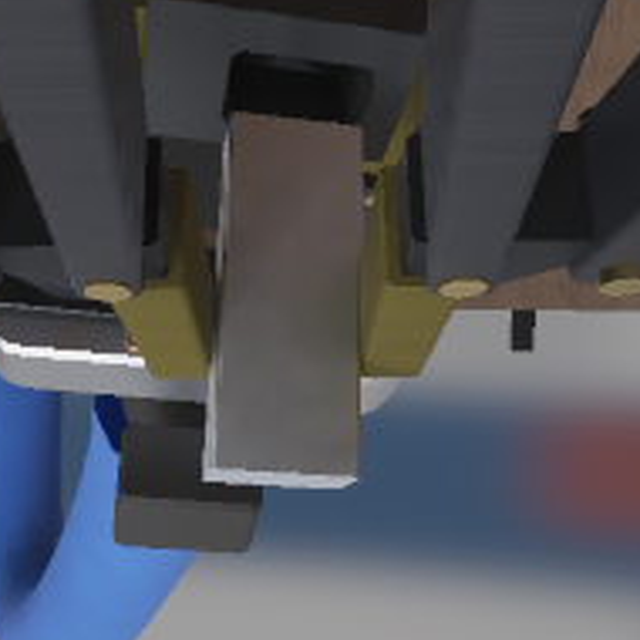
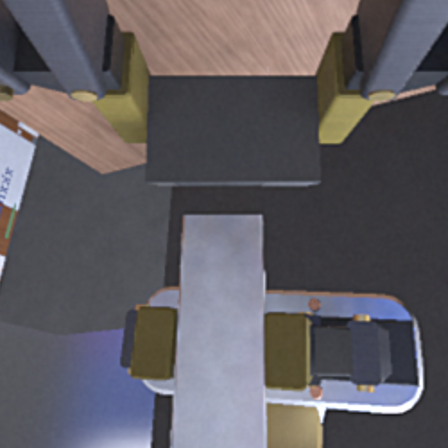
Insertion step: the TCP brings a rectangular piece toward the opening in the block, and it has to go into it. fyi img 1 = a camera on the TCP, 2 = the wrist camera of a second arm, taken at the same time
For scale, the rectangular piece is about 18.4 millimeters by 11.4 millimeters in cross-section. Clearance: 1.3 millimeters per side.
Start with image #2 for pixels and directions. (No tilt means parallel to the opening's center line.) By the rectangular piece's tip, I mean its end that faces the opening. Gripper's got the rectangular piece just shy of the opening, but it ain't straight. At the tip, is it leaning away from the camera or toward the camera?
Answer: Away

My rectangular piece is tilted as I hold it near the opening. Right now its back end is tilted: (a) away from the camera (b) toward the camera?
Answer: b

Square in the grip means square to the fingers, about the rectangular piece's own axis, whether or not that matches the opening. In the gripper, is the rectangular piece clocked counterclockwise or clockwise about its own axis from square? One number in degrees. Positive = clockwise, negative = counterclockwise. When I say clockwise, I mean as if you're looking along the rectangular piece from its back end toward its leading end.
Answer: +10

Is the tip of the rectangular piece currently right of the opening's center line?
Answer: yes

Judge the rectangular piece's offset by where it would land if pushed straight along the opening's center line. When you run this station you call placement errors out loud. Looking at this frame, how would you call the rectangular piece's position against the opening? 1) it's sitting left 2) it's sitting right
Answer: 2

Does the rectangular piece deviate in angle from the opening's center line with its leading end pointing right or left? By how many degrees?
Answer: right, 1°

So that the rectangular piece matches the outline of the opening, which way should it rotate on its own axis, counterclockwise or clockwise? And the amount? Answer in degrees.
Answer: 0°

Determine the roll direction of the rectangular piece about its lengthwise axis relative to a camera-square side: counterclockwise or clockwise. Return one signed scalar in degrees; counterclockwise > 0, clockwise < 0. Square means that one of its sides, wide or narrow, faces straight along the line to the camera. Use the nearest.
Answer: +2
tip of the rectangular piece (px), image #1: (291, 139)
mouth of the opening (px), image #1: (297, 97)
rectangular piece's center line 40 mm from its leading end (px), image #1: (281, 414)
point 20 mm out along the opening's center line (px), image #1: (299, 200)
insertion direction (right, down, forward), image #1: [0.00, -0.84, 0.55]
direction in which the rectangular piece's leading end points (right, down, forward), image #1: [0.04, -0.95, 0.30]
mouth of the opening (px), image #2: (219, 184)
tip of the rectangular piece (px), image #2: (223, 220)
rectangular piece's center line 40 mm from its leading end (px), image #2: (220, 416)
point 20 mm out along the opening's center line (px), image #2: (219, 269)
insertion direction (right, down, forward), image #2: [0.00, -0.98, 0.19]
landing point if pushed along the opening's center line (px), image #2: (223, 184)
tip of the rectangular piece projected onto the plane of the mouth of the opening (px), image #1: (290, 97)

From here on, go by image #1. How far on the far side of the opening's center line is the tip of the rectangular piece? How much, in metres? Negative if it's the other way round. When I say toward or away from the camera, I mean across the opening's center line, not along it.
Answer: -0.0001
